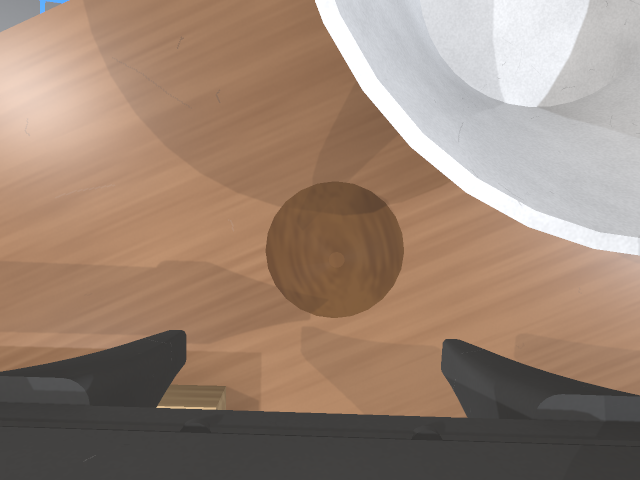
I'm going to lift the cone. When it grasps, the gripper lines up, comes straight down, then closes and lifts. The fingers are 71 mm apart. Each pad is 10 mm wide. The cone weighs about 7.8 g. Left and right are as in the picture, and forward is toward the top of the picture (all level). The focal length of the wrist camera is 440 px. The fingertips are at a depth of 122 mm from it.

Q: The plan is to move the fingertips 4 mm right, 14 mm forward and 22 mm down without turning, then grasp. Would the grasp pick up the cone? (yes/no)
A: no
